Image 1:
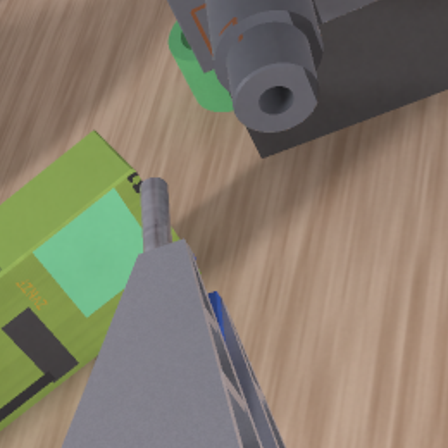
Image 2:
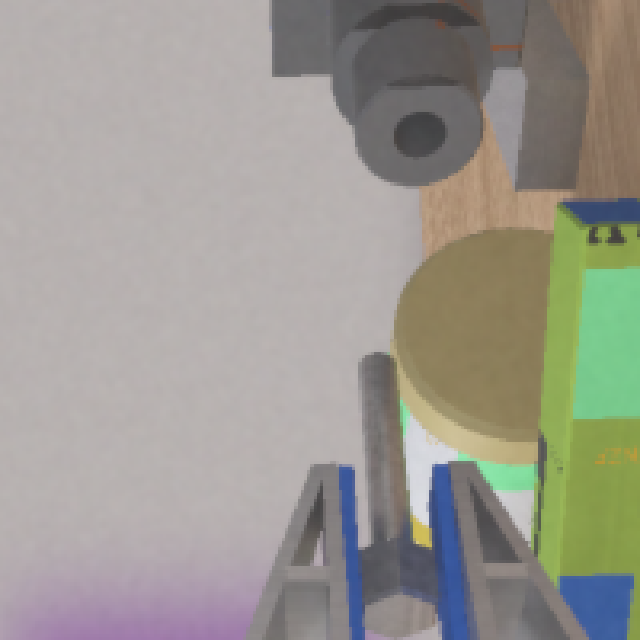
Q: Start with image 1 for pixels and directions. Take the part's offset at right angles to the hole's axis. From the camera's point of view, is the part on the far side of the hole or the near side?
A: The far side
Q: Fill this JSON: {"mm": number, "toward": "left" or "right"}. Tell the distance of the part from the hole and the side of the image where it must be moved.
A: {"mm": 19.5, "toward": "right"}
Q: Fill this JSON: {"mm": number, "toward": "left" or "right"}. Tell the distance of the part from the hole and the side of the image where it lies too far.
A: {"mm": 19.5, "toward": "left"}
